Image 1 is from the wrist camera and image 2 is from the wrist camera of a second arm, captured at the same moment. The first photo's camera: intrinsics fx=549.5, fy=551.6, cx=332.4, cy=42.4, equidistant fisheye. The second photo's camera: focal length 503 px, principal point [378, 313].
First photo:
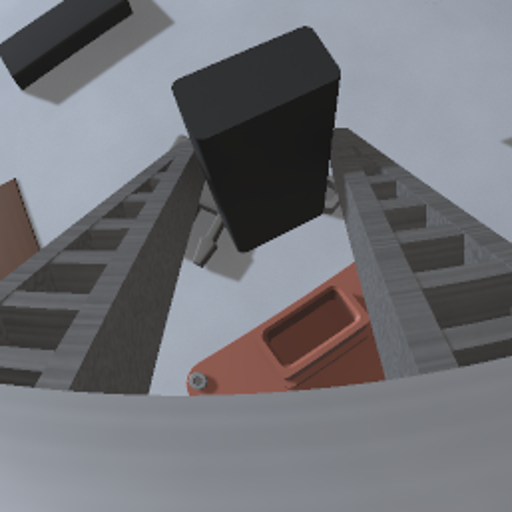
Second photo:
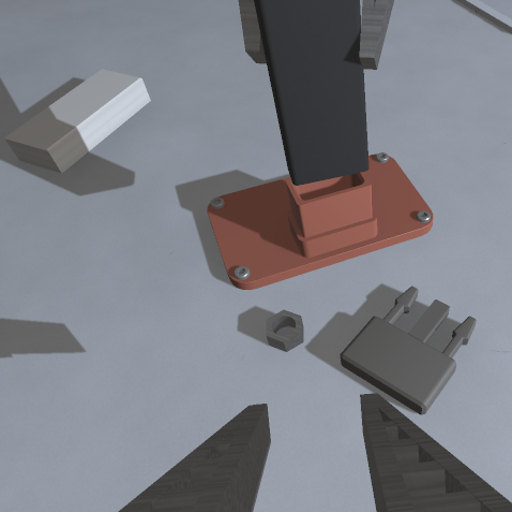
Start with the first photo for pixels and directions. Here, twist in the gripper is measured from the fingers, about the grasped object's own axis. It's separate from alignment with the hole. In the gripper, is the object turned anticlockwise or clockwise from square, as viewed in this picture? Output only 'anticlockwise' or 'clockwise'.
anticlockwise

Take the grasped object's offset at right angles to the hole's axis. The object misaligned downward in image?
No

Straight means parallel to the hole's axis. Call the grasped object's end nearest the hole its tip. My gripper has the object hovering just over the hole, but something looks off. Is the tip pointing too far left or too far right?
Too far left.

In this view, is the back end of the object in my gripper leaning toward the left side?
No

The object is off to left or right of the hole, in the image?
Left

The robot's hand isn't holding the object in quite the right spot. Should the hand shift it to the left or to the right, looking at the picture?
It should shift it to the right.

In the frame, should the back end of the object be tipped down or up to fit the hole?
up

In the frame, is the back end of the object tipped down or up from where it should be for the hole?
down

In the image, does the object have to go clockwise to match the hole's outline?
No.

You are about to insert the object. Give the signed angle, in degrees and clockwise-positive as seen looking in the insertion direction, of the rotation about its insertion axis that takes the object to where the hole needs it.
-6°

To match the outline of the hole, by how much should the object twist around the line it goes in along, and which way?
Anticlockwise, 6°.
